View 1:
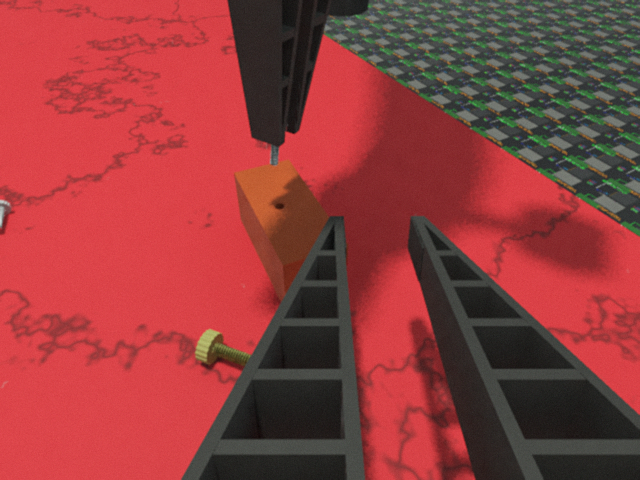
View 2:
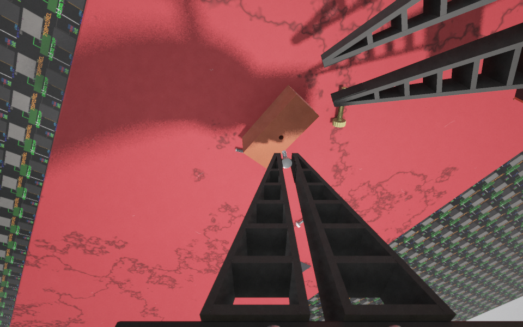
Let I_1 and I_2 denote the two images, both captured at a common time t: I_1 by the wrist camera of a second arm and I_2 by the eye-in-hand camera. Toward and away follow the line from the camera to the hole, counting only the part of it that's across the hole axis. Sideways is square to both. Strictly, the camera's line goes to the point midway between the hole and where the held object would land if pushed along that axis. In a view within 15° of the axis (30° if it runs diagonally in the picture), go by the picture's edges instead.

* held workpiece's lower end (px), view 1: (274, 163)
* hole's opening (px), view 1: (279, 205)
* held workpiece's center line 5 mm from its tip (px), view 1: (274, 154)
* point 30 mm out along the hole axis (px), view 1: (276, 155)
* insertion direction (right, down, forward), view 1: [-0.01, 0.72, 0.69]
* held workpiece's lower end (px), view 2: (284, 152)
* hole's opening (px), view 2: (281, 137)
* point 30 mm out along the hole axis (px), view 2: (287, 153)
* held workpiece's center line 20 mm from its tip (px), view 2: (286, 162)
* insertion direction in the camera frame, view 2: [-0.11, -0.55, 0.83]
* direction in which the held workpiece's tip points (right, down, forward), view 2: [0.00, -0.49, 0.87]
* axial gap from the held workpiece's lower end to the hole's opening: 23.6 mm
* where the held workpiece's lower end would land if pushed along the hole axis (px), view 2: (279, 140)
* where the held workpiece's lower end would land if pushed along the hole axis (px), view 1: (276, 202)

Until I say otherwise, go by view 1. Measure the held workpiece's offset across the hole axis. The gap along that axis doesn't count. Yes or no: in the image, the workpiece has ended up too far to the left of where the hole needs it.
Yes

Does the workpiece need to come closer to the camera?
Yes.

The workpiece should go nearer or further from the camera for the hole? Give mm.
Nearer, 2.7 mm.

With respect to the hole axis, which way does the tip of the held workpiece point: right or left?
left

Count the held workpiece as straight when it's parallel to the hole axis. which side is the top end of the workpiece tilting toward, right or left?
right

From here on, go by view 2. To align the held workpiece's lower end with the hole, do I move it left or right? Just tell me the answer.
right

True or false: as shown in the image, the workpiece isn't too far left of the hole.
False
